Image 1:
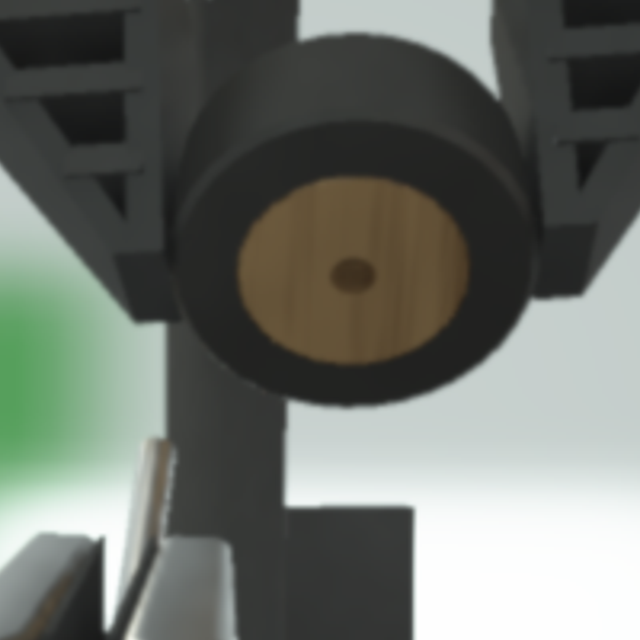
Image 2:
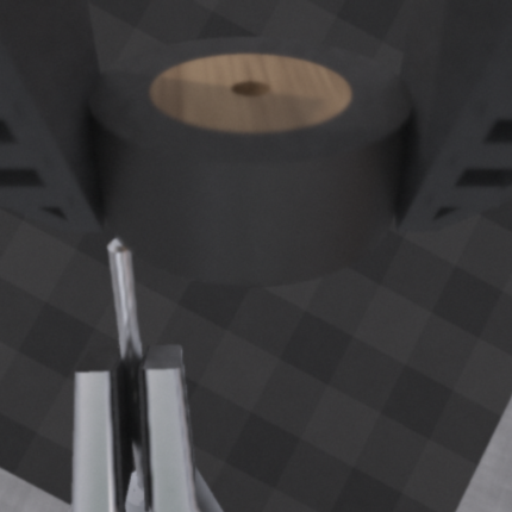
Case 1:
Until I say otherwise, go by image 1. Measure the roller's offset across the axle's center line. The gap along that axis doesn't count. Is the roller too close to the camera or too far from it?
Too close

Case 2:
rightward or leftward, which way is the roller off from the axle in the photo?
rightward

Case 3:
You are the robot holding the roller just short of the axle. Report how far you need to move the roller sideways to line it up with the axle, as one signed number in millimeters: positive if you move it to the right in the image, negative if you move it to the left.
-17.3 mm

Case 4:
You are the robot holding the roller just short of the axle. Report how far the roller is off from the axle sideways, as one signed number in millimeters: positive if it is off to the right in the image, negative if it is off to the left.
+17.3 mm
